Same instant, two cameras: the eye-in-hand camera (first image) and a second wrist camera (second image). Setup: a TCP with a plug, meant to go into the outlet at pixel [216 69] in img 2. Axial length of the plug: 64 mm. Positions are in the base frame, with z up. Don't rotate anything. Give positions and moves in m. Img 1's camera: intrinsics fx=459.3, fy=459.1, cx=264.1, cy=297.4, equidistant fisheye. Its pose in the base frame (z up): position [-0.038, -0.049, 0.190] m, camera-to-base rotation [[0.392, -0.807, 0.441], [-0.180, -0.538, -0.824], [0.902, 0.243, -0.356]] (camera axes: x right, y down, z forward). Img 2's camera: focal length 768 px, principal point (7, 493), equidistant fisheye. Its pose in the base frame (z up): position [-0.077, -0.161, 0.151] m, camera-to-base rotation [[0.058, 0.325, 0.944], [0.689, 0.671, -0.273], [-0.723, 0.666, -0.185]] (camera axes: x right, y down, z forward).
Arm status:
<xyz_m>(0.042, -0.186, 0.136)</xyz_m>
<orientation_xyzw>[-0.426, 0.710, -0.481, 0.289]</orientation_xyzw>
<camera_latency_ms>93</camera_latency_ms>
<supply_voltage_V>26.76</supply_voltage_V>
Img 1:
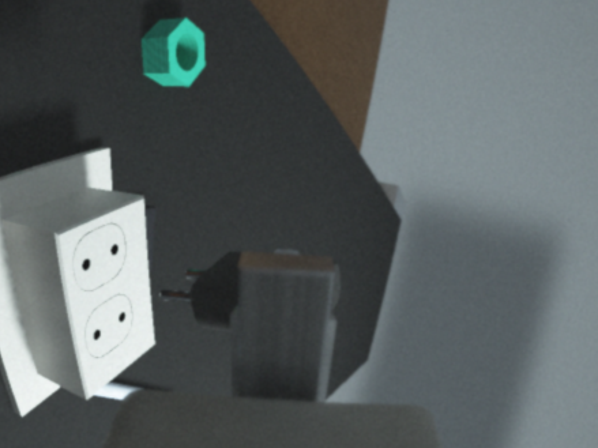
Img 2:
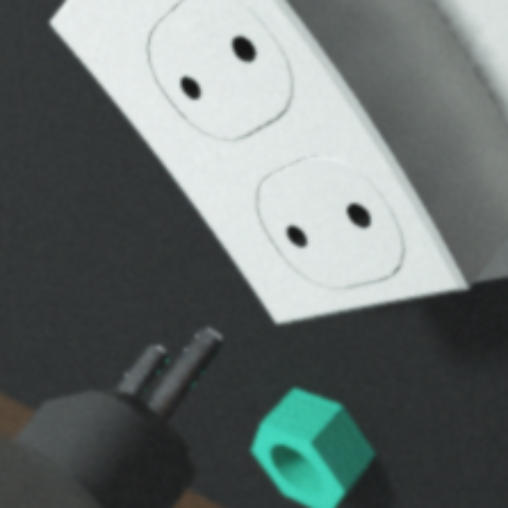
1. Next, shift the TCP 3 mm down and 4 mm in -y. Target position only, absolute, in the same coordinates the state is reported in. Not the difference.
(0.042, -0.190, 0.133)

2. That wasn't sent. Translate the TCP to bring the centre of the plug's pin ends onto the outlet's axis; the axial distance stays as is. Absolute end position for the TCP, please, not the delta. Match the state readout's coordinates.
(0.025, -0.216, 0.136)
